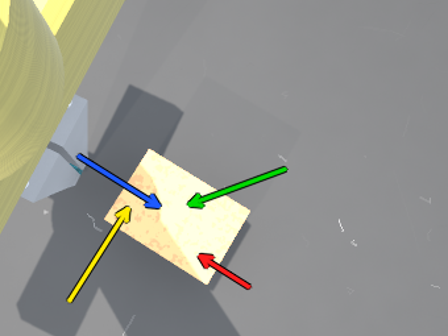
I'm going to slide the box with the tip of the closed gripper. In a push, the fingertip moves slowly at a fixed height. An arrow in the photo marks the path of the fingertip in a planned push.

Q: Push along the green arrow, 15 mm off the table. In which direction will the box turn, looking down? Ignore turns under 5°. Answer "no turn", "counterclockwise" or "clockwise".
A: no turn
